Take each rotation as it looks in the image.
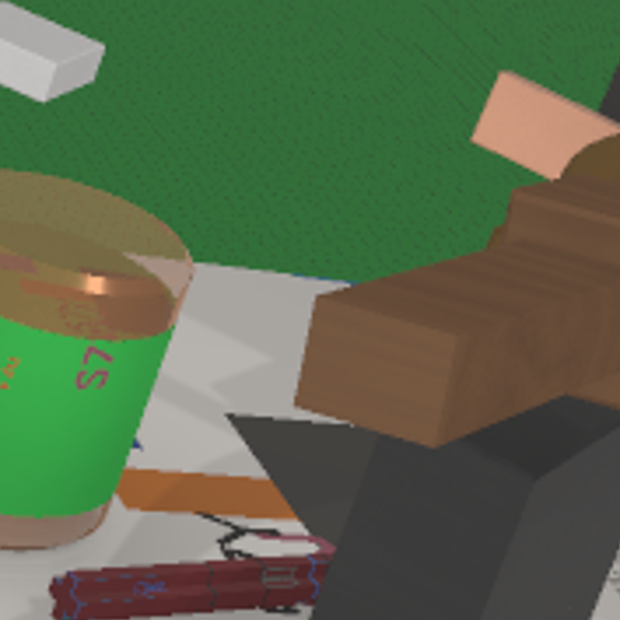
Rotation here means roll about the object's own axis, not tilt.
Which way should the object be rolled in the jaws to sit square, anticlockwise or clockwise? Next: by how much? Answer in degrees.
11° clockwise
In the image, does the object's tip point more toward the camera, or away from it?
Toward
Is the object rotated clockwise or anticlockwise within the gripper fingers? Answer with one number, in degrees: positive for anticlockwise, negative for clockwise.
11
